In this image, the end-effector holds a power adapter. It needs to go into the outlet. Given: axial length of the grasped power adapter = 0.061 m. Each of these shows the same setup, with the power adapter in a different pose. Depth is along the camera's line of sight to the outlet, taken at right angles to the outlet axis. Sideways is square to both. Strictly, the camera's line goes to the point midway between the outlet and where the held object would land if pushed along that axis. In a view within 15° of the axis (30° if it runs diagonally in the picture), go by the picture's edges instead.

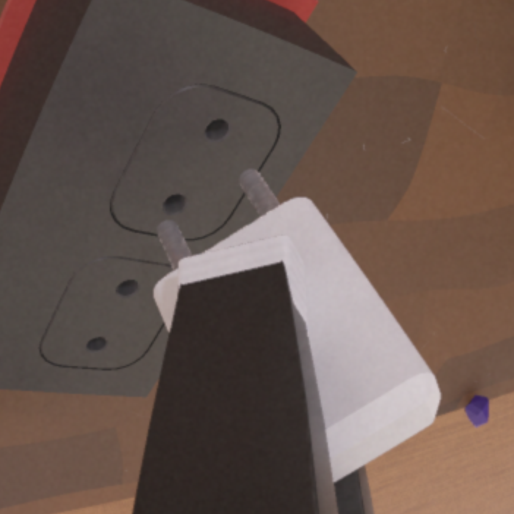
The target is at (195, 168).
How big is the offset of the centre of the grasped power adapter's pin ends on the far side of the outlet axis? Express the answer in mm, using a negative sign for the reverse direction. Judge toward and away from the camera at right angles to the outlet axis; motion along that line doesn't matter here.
1.6
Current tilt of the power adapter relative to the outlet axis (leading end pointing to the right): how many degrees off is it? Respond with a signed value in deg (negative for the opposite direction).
0
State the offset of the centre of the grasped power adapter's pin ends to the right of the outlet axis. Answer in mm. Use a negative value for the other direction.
-1.4
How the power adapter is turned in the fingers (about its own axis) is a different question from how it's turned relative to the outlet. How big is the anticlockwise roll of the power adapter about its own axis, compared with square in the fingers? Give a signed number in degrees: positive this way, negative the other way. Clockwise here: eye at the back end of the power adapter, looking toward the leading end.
0
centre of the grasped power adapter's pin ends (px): (206, 201)
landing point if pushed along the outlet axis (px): (193, 177)
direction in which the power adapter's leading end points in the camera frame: [-0.36, -0.67, 0.65]

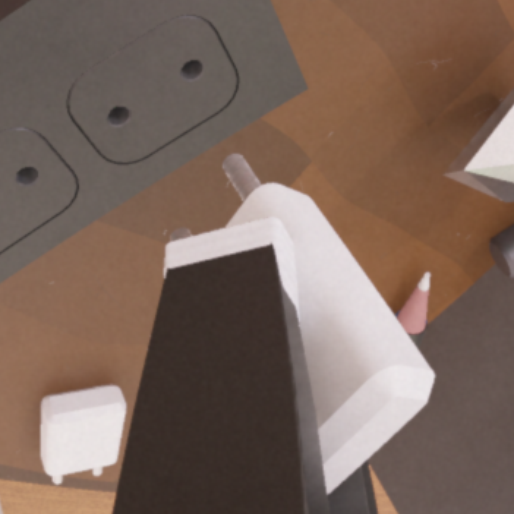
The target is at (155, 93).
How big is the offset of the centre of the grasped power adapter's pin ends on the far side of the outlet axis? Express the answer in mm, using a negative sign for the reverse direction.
6.4
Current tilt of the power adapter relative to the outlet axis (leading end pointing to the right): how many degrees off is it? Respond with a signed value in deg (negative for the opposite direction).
0
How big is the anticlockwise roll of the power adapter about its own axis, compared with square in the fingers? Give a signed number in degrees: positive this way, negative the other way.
29
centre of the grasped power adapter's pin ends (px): (204, 198)
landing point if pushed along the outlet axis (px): (158, 117)
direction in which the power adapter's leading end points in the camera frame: [-0.36, -0.67, 0.65]

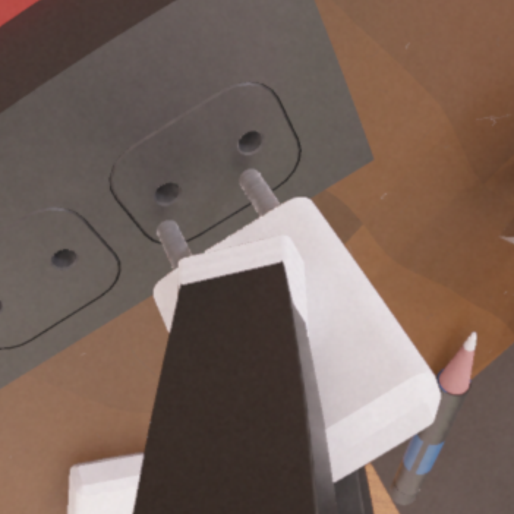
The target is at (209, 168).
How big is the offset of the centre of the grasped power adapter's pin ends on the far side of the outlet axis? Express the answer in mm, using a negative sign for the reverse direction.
5.1
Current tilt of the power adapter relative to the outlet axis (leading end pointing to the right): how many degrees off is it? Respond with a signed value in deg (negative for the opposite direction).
0
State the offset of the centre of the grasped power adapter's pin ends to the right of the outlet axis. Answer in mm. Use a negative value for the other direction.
-3.7
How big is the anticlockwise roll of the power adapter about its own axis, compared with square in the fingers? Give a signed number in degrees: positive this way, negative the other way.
0
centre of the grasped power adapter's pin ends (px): (206, 201)
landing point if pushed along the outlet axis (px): (202, 194)
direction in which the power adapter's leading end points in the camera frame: [-0.36, -0.67, 0.65]

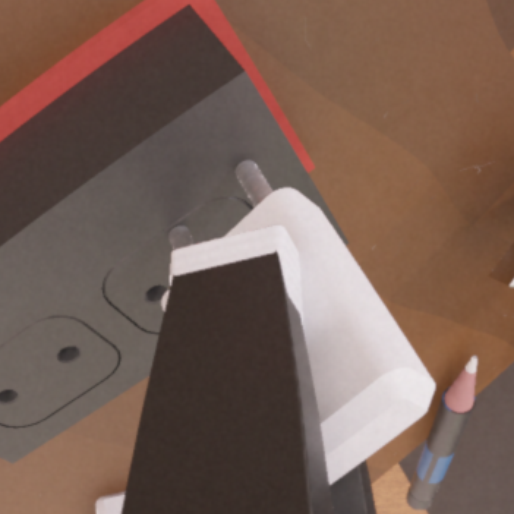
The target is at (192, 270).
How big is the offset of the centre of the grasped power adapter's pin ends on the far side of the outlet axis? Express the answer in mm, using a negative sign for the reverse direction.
-16.1
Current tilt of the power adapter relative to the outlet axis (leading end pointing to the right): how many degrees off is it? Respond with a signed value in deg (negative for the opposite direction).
2
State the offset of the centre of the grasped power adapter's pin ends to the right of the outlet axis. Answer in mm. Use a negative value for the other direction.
10.0
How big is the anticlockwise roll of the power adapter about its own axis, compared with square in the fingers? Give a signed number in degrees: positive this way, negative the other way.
18
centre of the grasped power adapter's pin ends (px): (210, 200)
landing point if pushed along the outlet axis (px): (210, 199)
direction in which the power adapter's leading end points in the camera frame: [-0.33, -0.67, 0.67]

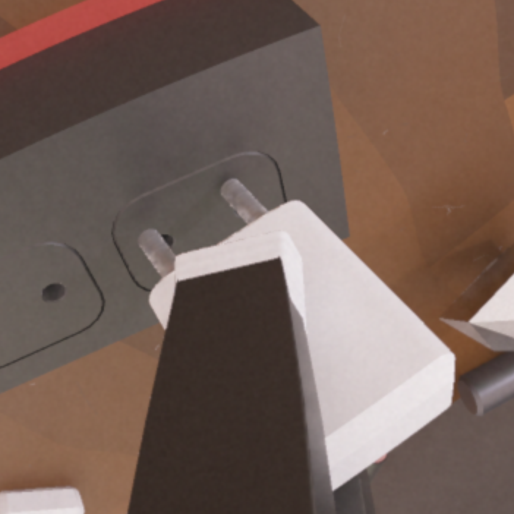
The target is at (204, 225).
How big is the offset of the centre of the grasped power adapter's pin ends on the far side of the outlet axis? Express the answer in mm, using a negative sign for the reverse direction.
-7.9
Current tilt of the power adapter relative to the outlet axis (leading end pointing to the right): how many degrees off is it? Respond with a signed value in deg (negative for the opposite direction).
-8
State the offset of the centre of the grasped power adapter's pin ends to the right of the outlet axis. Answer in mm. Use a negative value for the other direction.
-1.5
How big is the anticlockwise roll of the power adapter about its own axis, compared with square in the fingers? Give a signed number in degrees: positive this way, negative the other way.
-9
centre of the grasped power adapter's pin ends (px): (188, 211)
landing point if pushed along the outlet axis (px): (184, 204)
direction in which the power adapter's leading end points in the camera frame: [-0.50, -0.61, 0.62]

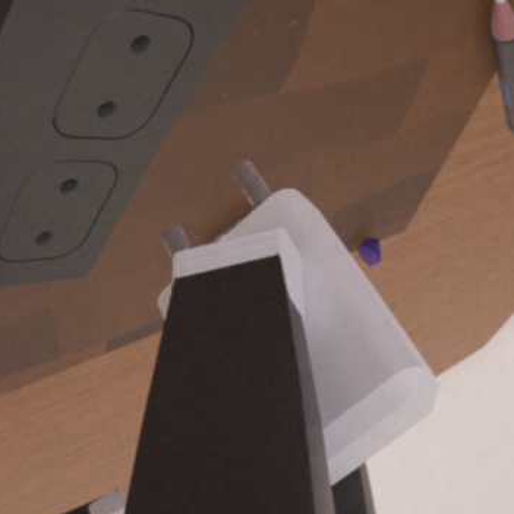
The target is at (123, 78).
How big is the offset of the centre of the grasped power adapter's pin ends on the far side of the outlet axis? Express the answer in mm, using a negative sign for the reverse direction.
-3.4
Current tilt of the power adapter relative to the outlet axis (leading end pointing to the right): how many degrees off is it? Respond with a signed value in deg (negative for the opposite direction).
5
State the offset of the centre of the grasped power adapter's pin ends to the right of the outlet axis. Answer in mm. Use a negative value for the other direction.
-1.8
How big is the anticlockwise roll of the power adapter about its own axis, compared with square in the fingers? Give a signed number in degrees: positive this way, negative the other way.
14
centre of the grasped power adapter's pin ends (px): (205, 200)
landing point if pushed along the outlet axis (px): (111, 75)
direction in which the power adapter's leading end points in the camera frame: [-0.36, -0.67, 0.65]

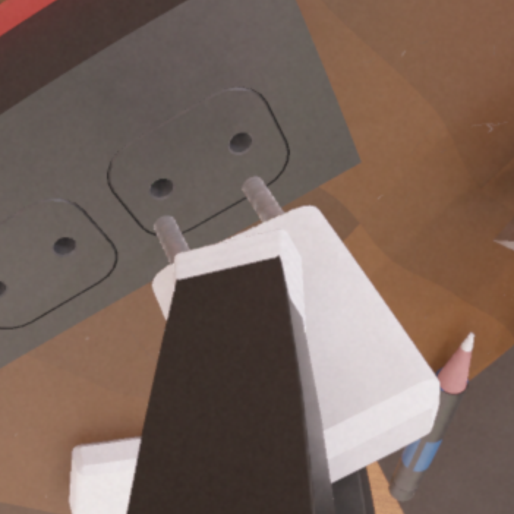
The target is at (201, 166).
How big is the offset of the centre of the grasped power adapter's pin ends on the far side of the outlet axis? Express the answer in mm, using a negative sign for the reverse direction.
0.2
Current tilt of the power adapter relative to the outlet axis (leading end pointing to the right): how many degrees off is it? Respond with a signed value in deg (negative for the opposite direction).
-3
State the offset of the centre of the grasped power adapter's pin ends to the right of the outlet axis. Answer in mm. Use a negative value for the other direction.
-2.1
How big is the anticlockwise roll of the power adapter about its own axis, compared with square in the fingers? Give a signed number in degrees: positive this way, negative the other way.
-11
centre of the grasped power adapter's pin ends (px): (207, 203)
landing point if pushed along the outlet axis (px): (192, 171)
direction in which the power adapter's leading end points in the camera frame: [-0.36, -0.67, 0.65]

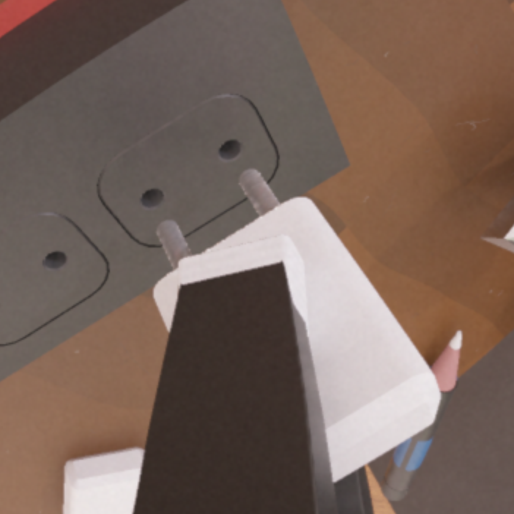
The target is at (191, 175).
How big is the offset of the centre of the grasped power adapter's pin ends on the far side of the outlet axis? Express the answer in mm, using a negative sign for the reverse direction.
0.0
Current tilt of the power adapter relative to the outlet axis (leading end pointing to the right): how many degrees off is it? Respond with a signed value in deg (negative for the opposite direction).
0
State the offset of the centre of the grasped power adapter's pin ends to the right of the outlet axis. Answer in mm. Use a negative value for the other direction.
0.0
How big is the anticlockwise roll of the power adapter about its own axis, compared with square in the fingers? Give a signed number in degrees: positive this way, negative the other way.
0
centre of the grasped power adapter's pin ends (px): (206, 201)
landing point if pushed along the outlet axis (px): (191, 175)
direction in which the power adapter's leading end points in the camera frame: [-0.36, -0.67, 0.65]
